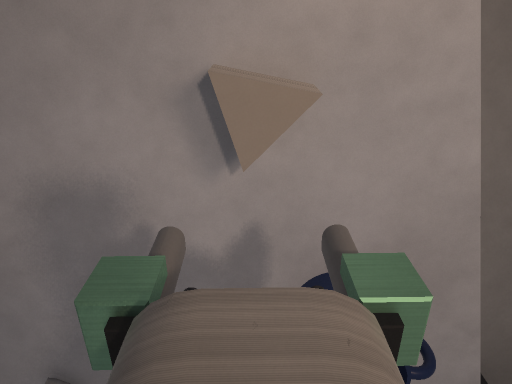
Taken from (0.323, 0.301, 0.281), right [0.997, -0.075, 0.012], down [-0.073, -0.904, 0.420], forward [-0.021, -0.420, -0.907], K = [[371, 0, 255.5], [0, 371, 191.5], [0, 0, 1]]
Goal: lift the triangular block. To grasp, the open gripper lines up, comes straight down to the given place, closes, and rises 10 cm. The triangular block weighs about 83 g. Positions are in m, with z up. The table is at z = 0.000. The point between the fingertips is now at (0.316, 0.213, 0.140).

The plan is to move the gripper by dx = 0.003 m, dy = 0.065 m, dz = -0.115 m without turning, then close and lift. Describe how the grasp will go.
It slips out as the fingers close.

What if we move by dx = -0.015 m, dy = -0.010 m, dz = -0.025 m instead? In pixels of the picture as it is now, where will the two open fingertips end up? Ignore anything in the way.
(168, 232) and (284, 230)

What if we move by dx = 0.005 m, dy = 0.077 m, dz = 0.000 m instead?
(166, 56) and (333, 55)

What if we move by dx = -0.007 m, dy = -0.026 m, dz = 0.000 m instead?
(179, 288) and (305, 287)
